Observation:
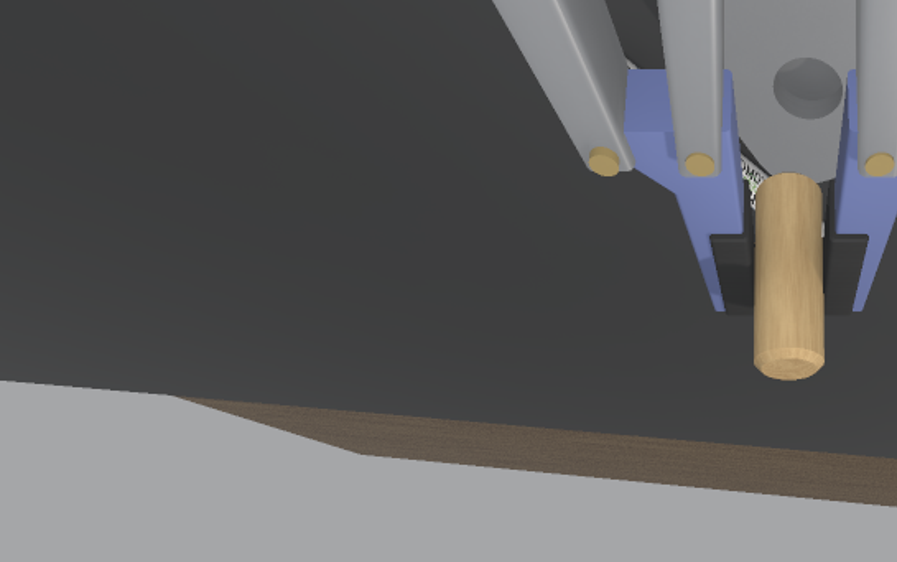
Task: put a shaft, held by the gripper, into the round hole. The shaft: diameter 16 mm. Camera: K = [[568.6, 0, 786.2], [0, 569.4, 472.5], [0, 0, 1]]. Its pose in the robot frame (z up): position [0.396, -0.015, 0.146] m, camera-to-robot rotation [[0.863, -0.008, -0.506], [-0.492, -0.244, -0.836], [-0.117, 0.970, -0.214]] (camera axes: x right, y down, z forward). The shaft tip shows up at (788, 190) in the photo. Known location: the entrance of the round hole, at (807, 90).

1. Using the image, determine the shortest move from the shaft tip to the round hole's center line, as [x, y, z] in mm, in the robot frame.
[-0.5, -3.3, 0.0]
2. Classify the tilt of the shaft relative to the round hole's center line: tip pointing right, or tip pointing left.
left
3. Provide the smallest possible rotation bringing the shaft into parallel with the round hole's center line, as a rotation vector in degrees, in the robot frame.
[-4, -6, 0]
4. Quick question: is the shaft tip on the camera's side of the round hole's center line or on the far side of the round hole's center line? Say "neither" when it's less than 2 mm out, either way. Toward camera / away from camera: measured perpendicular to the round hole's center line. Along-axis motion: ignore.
camera's side
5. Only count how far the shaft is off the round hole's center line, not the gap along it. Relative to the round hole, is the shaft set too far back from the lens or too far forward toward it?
Too far forward toward the lens, 3 mm.
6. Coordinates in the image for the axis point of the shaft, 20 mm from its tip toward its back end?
(788, 265)
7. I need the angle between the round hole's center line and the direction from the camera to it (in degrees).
44
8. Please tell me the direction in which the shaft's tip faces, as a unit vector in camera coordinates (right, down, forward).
[0.00, -0.98, 0.21]
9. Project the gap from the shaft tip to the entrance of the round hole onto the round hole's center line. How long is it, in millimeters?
33 mm
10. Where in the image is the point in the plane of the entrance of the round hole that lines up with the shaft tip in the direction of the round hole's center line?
(803, 79)
